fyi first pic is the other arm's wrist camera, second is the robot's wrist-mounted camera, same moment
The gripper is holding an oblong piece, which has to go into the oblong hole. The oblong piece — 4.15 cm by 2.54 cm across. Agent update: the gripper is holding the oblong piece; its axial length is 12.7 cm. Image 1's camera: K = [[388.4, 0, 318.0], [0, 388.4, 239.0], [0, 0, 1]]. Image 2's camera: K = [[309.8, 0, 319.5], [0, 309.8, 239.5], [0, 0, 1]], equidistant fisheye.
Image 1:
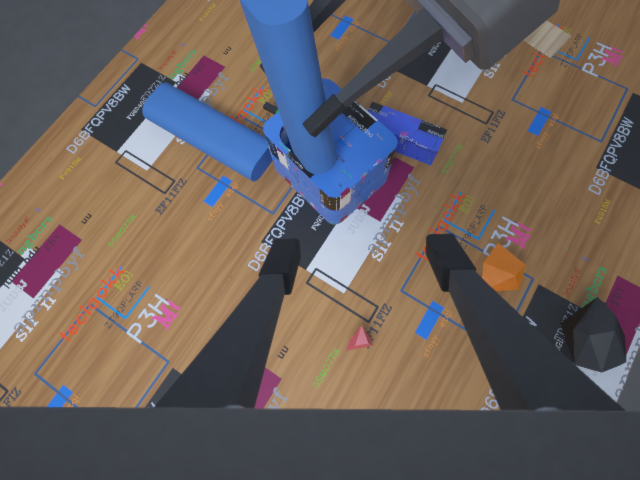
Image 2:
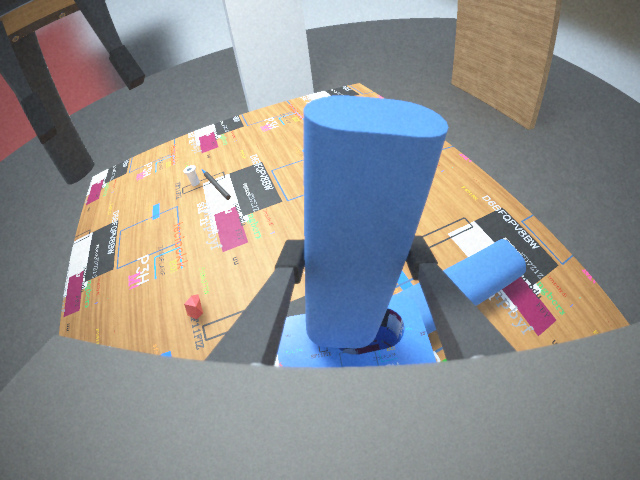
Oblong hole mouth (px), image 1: (303, 140)
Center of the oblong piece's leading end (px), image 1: (313, 152)
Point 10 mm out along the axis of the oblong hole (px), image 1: (302, 133)
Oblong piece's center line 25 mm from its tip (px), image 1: (308, 132)
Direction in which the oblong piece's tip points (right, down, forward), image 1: [0.14, 0.37, 0.92]
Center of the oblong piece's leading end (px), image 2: (341, 328)
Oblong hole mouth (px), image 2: (368, 330)
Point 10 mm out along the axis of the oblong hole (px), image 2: (369, 323)
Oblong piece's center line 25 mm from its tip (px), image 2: (345, 306)
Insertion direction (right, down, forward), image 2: [0.10, 0.65, 0.75]
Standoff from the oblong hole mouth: 4.3 mm
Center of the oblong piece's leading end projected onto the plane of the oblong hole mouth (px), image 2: (342, 331)
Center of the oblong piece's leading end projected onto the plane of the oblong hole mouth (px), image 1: (314, 155)
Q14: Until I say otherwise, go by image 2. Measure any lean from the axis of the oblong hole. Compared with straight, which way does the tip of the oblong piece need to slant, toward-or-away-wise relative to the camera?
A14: Away from the camera
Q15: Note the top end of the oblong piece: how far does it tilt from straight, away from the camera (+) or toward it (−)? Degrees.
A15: 3°
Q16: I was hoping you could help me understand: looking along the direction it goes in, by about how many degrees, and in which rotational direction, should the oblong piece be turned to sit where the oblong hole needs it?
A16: 10° counterclockwise
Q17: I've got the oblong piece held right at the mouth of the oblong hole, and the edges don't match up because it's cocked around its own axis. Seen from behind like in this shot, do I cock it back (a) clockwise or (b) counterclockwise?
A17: b
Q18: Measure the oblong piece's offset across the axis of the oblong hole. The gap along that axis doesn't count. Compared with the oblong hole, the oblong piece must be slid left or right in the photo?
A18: Right
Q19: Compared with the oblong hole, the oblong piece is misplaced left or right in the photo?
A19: Left
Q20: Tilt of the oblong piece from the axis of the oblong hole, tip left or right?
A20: Left
